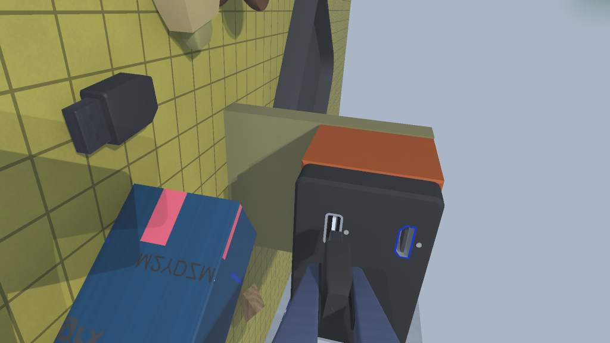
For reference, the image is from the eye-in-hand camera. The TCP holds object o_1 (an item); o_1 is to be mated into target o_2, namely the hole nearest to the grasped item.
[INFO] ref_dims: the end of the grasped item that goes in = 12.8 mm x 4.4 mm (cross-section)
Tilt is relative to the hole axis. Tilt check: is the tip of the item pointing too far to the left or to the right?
left
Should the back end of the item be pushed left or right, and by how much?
Left, 8.6°
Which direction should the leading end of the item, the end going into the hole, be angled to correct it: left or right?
right
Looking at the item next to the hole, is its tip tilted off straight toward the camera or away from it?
Its tip is tilted off away from the camera.
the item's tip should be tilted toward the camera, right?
yes
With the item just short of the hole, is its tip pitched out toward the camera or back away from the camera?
Back away from the camera
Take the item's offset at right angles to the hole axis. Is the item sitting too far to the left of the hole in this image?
No
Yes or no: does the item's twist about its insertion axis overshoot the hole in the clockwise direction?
Yes
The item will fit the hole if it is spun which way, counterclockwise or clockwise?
counterclockwise
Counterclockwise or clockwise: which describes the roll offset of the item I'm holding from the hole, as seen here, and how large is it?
Clockwise, 4.7°.
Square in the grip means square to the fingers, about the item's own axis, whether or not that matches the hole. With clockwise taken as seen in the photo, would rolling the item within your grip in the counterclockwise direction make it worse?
No
